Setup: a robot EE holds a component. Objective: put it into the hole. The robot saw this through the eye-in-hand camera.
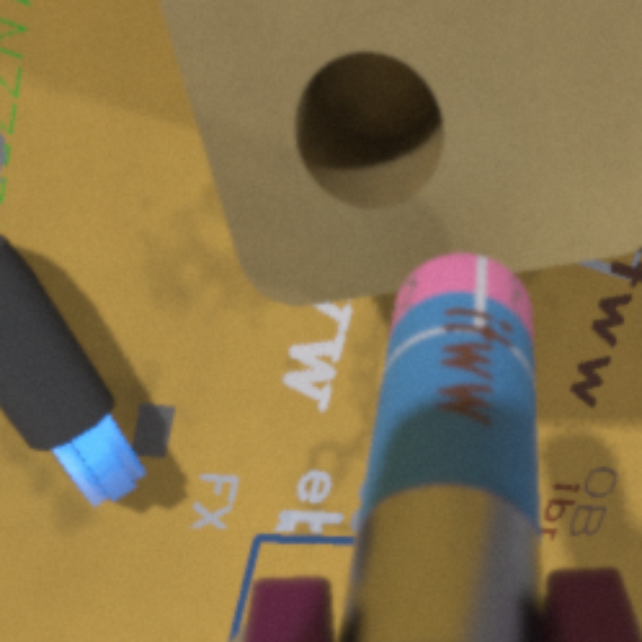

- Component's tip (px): (463, 317)
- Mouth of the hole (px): (369, 134)
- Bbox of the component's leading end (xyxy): [394, 252, 532, 375]
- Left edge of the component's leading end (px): (394, 314)
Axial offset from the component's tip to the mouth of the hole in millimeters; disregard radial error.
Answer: Can't tell exactly when looking along the axis: roughly 4 to 18 mm. A look from the side would settle it.
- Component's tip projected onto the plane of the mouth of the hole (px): (460, 288)
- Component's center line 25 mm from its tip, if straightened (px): (472, 410)
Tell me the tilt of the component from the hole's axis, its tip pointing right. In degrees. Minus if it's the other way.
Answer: 4
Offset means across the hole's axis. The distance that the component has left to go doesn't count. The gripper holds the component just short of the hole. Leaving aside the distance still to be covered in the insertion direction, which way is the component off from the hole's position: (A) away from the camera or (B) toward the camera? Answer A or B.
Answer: A
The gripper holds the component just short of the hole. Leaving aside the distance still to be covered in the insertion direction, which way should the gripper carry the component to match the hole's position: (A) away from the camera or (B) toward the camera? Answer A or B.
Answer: B
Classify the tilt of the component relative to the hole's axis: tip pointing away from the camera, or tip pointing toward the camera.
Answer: Toward
